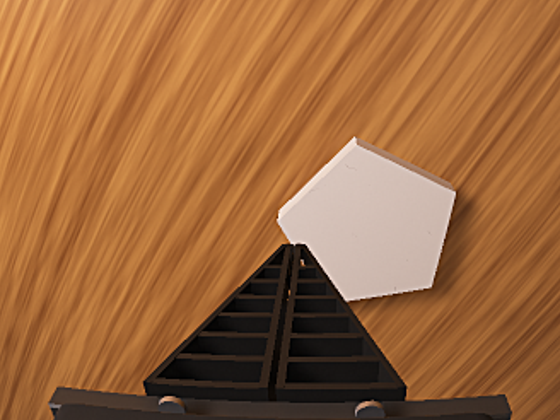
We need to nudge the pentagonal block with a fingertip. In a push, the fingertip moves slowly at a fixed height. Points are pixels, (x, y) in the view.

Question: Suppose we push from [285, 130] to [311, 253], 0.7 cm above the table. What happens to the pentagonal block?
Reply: It slides, and turns counterclockwise by about 35° (seen from above).
